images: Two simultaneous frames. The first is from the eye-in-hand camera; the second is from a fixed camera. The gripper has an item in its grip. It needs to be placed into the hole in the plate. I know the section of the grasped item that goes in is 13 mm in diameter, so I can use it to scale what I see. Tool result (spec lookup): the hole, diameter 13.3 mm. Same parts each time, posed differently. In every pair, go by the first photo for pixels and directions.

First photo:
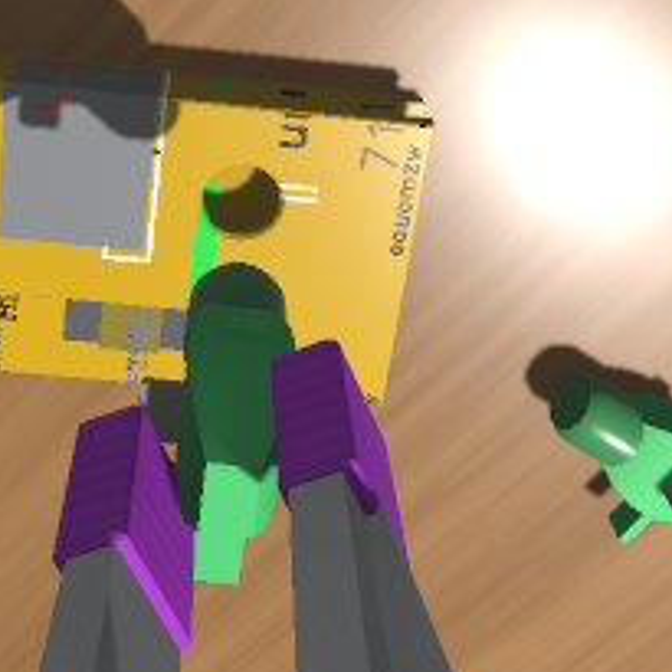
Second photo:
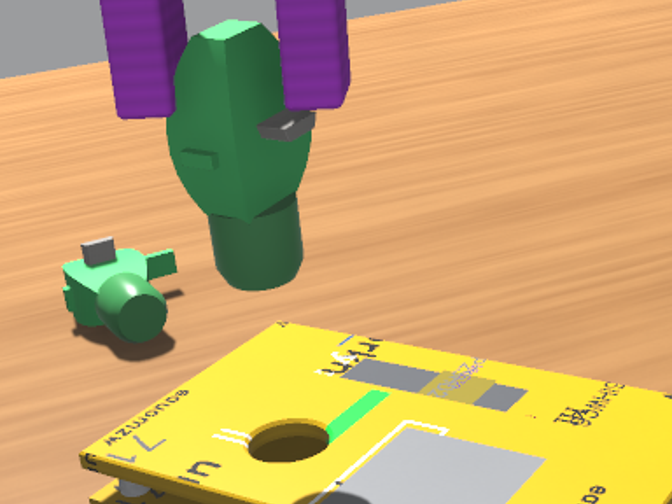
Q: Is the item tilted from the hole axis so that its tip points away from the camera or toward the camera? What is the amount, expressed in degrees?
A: 3.5° away
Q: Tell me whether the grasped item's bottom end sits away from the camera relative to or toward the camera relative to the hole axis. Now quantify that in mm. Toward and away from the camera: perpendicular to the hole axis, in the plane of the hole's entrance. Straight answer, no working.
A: 2 mm toward
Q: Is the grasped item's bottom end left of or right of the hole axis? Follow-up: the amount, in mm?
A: 1 mm left
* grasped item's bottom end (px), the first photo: (237, 297)
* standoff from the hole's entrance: 29 mm

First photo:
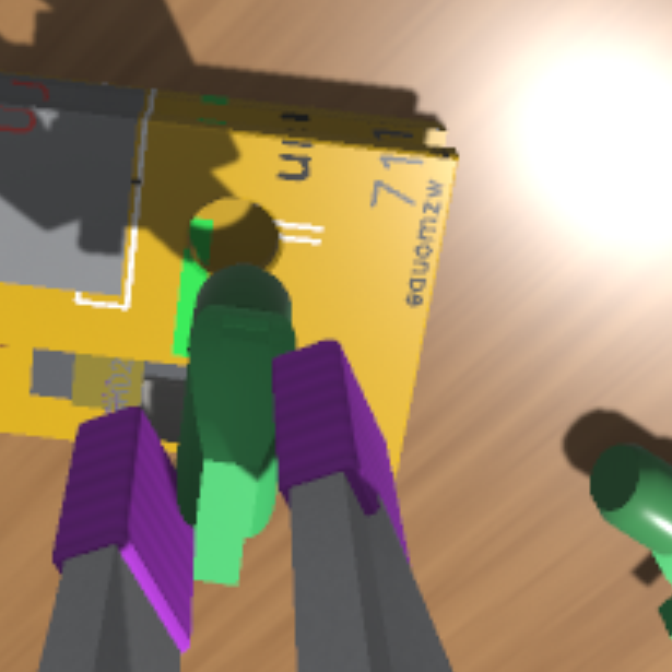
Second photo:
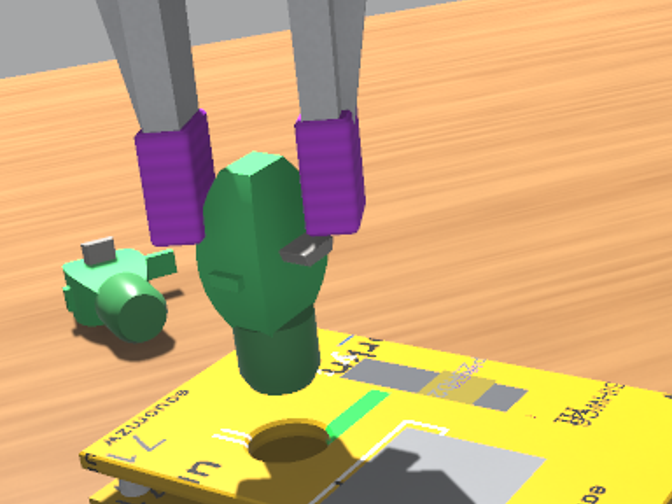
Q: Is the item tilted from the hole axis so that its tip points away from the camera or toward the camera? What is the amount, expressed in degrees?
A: 3.1° away
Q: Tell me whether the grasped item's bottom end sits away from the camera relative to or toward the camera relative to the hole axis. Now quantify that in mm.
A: 3 mm away
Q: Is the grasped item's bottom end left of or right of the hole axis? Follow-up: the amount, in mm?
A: 2 mm right
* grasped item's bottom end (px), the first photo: (244, 299)
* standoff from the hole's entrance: 9 mm

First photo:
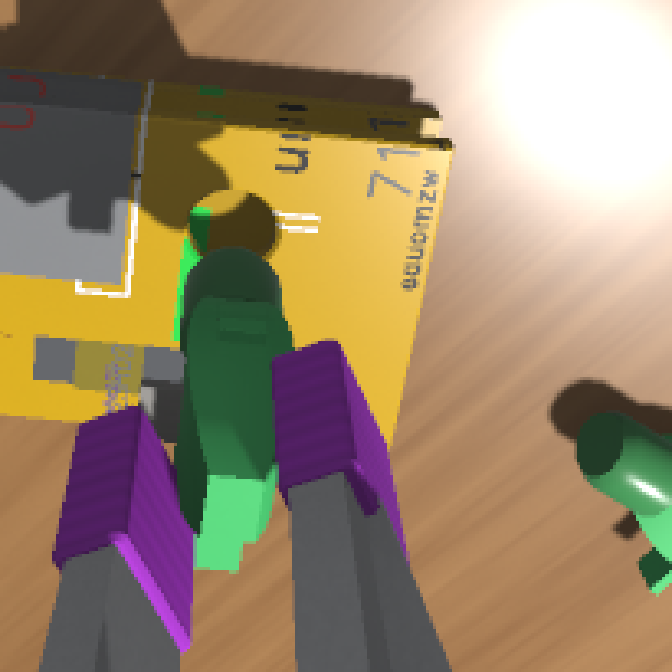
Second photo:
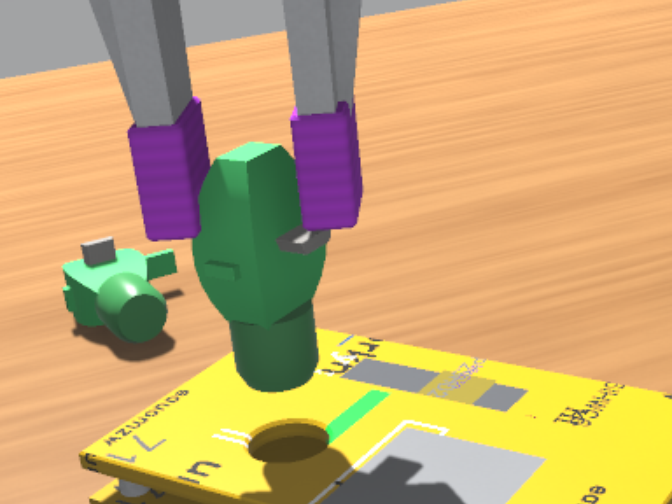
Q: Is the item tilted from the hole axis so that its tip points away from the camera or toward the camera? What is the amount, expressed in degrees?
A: 0.0°
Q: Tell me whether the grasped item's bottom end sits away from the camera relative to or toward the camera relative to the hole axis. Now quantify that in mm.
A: 0 mm
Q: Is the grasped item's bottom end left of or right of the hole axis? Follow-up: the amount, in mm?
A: 0 mm
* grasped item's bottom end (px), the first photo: (232, 280)
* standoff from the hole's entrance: 11 mm

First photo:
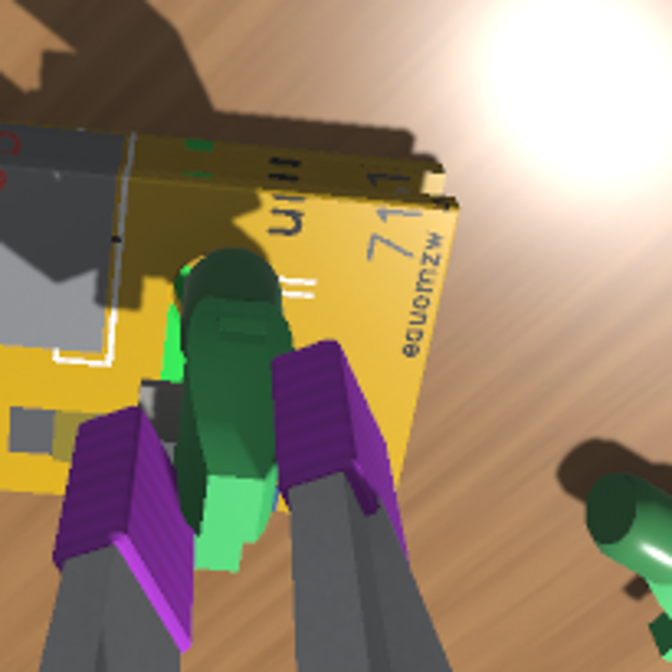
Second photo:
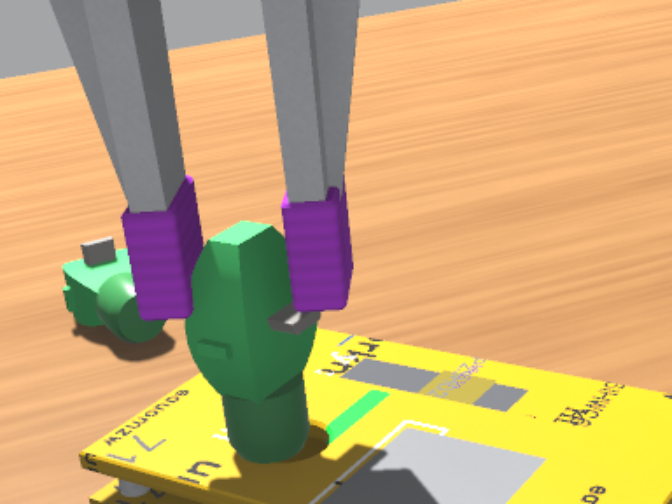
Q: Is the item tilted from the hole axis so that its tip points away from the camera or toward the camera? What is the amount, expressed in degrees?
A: 0.6° away
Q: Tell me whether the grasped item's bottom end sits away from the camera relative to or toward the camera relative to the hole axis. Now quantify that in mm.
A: 3 mm toward
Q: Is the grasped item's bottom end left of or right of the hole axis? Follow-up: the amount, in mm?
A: 2 mm right
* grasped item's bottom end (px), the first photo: (232, 280)
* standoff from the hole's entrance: 0 mm

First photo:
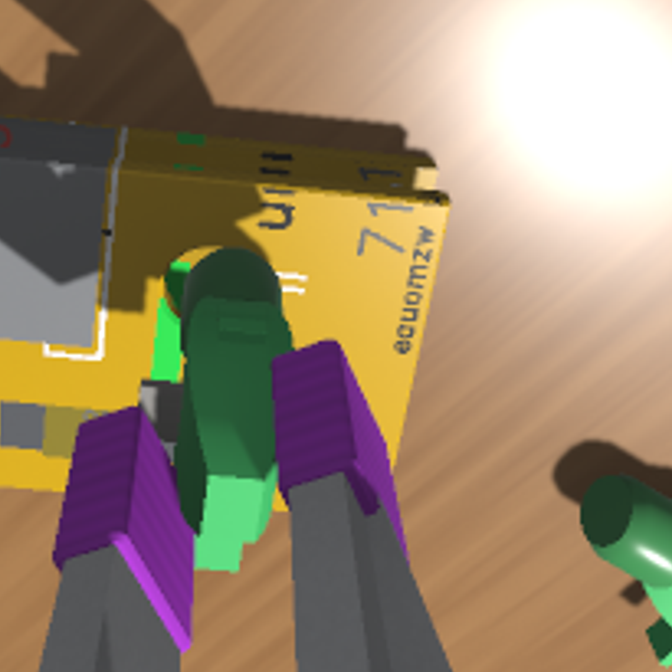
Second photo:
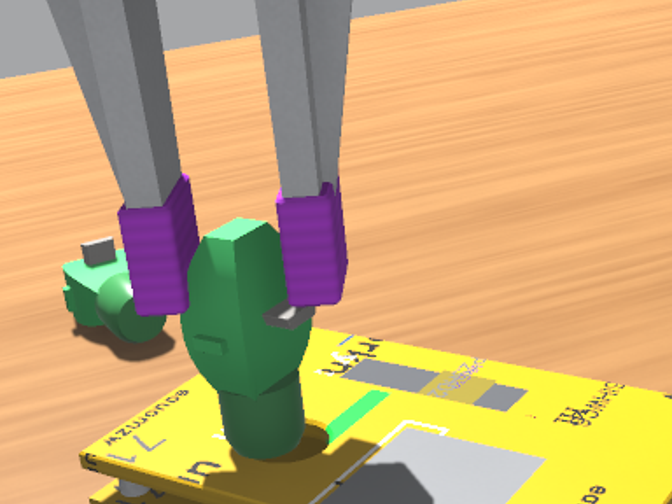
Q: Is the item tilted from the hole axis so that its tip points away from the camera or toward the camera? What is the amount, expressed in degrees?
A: 0.0°
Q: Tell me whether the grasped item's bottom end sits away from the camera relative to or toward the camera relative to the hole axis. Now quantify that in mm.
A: 2 mm toward
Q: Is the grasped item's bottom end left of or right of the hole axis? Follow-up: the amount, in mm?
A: 3 mm right
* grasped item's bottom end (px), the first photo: (232, 280)
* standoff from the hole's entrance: 0 mm

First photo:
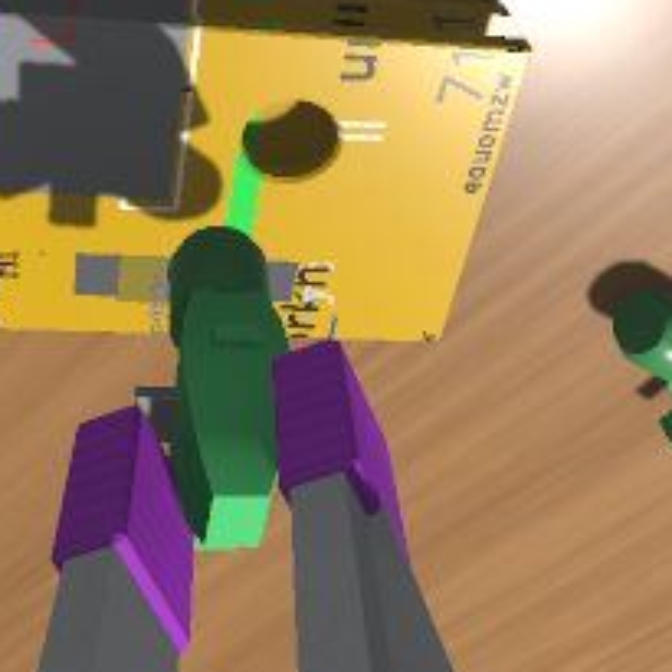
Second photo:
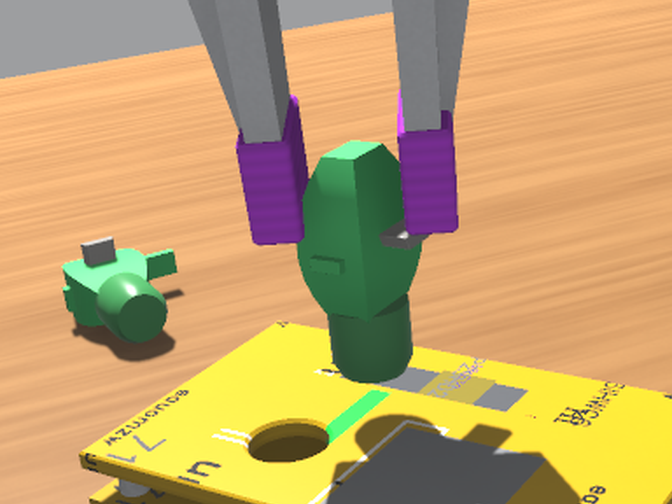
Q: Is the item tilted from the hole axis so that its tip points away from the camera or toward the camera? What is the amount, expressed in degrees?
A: 0.0°
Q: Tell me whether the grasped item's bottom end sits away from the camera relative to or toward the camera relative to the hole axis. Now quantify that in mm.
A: 10 mm away
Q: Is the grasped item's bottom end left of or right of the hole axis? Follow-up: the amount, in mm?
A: 12 mm left
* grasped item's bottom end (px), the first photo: (216, 255)
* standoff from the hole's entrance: 8 mm
